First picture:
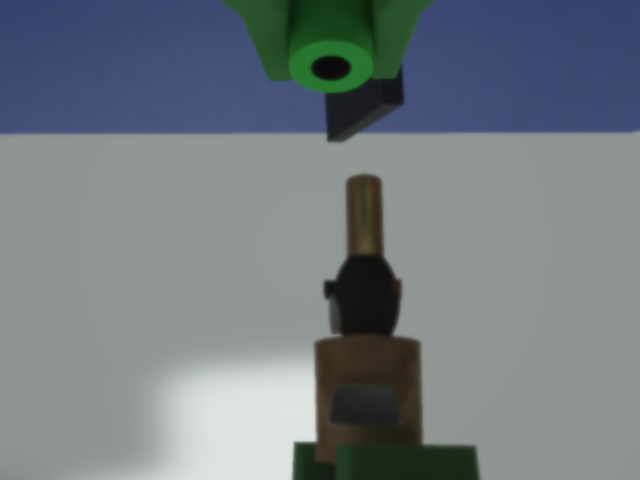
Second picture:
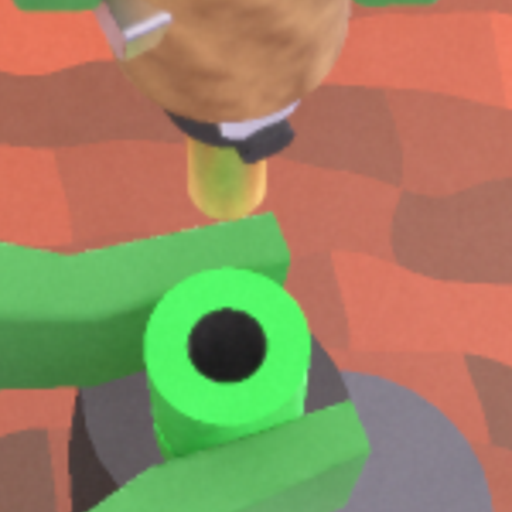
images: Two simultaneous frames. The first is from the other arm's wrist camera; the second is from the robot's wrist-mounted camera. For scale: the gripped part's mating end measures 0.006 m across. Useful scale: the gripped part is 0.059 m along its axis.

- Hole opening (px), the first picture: (330, 68)
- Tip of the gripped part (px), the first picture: (363, 181)
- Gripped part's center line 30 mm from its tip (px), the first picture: (367, 369)
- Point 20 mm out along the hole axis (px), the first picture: (330, 174)
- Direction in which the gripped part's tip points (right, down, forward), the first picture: [0.01, -0.95, 0.32]
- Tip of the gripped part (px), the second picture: (227, 185)
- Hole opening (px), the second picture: (227, 345)
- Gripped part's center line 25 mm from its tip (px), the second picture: (226, 21)
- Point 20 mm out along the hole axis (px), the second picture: (226, 256)
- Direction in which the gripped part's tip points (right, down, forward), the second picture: [0.04, 0.25, 0.97]
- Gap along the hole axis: 20.4 mm
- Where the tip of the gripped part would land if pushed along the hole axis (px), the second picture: (227, 284)
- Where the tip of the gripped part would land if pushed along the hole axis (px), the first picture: (361, 75)
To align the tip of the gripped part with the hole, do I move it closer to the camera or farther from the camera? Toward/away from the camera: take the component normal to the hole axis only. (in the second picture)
Closer
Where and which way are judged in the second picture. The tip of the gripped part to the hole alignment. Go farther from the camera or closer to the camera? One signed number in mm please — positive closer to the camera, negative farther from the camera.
5.7
